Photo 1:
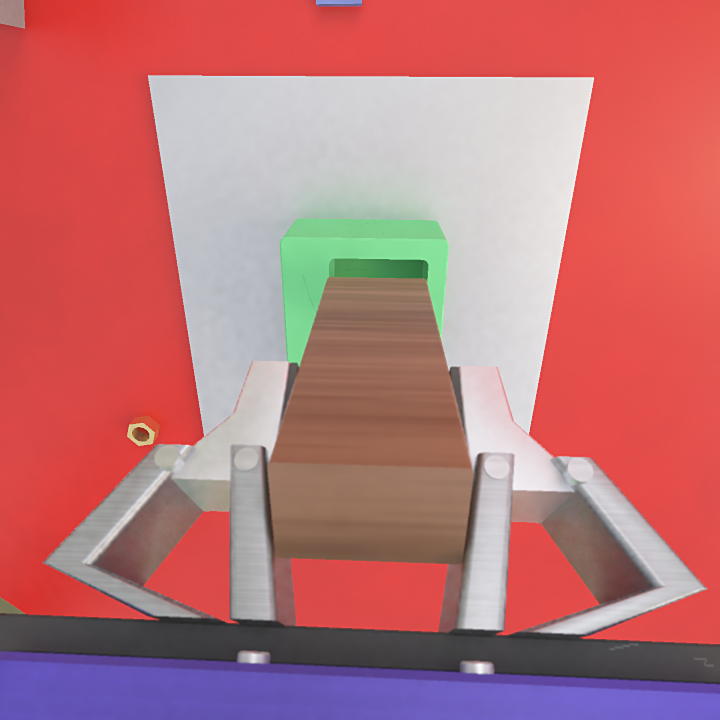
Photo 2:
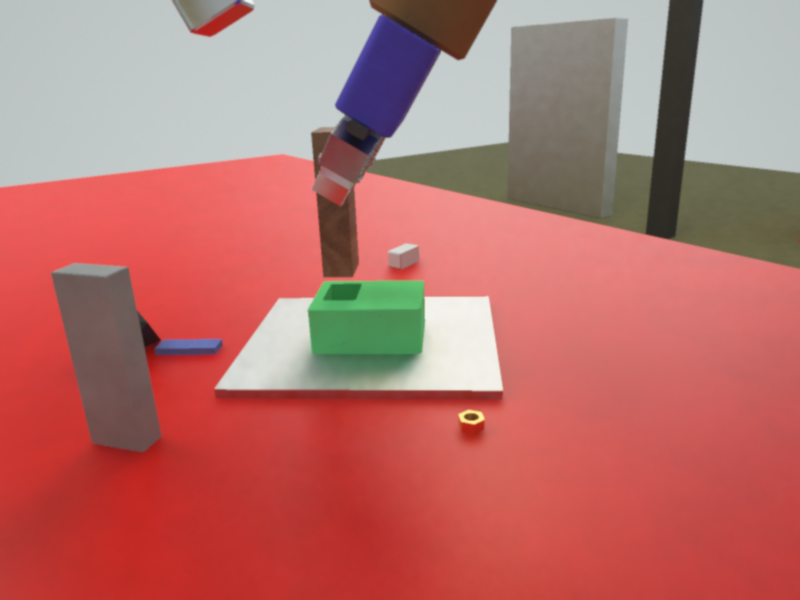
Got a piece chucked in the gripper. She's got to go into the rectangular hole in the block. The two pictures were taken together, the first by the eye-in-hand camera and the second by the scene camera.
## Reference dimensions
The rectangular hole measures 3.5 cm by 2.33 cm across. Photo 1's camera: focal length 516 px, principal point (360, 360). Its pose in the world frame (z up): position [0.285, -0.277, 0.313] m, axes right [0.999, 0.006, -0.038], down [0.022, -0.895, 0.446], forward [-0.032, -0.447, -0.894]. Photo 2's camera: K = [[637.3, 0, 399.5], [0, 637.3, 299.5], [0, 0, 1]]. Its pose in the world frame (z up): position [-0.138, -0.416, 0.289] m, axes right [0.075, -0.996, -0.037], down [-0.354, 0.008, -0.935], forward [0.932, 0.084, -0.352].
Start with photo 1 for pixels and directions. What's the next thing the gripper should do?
It's lined up and straight, so slide it straight in.
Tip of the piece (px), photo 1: (376, 308)
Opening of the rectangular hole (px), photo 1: (378, 290)
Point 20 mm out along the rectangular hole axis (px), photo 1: (377, 311)
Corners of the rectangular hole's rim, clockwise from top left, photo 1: (328, 258), (428, 259), (424, 322), (330, 320)
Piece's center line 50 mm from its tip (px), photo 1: (373, 380)
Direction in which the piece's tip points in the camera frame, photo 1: [0.04, -0.45, 0.89]
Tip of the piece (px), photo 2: (341, 270)
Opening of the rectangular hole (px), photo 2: (342, 291)
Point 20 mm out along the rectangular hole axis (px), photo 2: (340, 265)
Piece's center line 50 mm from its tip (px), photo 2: (336, 199)
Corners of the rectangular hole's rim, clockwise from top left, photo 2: (331, 283), (362, 283), (355, 300), (322, 300)
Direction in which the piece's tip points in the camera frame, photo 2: [0.04, 0.93, 0.35]
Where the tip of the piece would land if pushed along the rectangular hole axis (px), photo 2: (343, 292)
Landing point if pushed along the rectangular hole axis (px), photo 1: (376, 291)
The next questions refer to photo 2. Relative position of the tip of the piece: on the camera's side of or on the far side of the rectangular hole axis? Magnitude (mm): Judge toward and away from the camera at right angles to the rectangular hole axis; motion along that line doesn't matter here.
Camera's side, 0.6 mm
